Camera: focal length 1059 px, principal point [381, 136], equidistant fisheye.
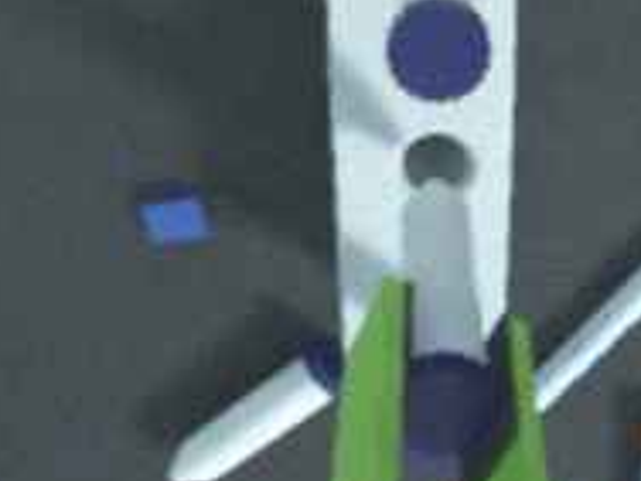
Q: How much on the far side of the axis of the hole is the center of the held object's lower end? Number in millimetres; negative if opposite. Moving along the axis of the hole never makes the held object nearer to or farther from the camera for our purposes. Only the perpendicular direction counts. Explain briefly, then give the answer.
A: Tip at [435, 186], hole at [435, 167]
Gap along the axis ≈ 7.6 mm
Pushed straight in, it lands at [434, 169]
Its miss has a component of 1.8 px farther from the camera
Scale that way ≈ 4.06 px/mm
Offset = 1.8 / 4.06 = 0.4 mm
Final answer: 0.4

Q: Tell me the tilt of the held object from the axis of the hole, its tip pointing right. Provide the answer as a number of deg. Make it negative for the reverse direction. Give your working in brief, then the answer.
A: Tip at [435, 186]
50 mm back along its center line: [440, 330]
If it were straight, that would be at [438, 329]
The difference has a component of 2.4 px right
At about 5.88 px/mm, that's 2.4 / 5.88 = 0.4 mm
Its rear end leans asin(0.4 / 50) = 0° that way
Final answer: 0

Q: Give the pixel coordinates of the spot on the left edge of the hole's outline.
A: [400, 168]

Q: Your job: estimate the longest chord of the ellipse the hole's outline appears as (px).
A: 70 px

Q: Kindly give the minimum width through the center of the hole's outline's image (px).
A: 62 px

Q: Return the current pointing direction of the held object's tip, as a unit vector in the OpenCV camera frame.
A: [0.02, -0.45, 0.89]

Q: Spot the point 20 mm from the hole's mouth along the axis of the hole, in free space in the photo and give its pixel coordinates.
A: [436, 214]

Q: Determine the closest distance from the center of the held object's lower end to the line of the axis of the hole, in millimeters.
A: 0.5 mm
